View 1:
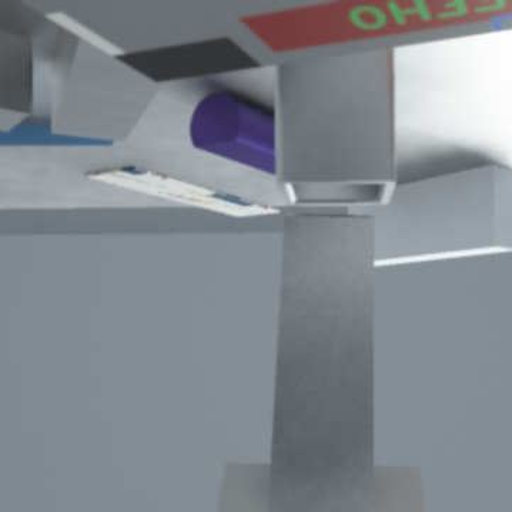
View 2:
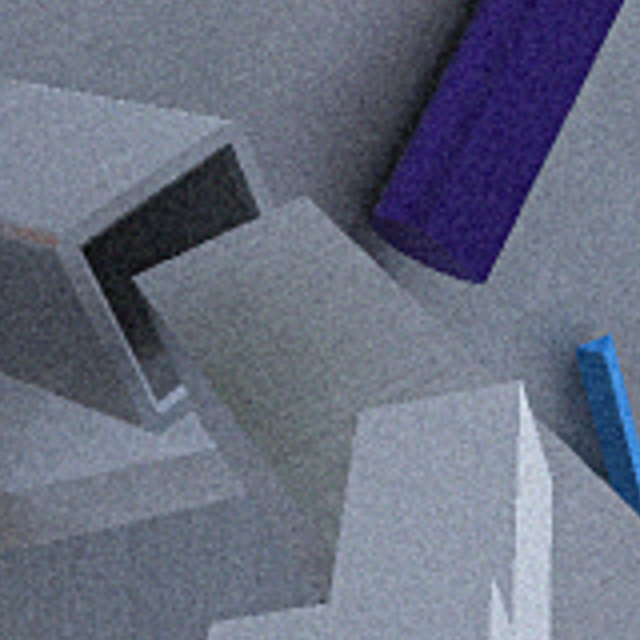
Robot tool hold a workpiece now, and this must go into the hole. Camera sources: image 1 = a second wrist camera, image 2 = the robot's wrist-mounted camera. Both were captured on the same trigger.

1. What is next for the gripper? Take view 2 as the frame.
Tilt the workpiece's rear end 16.4 degrees up in the image and 13.9 degrees farther from the camera, pivoting on its tip. Move the workpiece 1.5 mm up in the image and 0.6 mm closer to the camera. Then slide it straight in.
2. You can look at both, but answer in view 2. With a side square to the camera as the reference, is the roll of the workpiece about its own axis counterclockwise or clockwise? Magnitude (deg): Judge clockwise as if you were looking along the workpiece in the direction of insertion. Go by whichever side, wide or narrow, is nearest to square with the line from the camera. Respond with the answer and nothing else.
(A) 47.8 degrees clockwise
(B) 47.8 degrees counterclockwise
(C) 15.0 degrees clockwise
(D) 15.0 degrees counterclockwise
C
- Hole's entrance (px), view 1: (336, 194)
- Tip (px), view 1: (330, 234)
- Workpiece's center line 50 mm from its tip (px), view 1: (324, 442)
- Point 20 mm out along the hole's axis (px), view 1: (337, 278)
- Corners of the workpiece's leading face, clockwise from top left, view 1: (290, 214), (368, 215), (366, 252), (295, 251)
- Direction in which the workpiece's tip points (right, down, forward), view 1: [0.02, -0.93, 0.36]
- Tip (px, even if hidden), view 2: (249, 309)
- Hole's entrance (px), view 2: (194, 279)
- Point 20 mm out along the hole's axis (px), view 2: (311, 312)
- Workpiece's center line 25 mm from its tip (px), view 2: (335, 411)
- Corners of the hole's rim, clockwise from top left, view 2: (85, 250), (227, 152), (291, 304), (162, 405)
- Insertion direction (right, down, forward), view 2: [-0.74, -0.25, 0.62]
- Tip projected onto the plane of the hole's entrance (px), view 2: (195, 293)
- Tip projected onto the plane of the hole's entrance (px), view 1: (329, 193)
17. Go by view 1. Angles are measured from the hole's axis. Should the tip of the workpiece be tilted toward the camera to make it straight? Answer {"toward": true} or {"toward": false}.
{"toward": true}
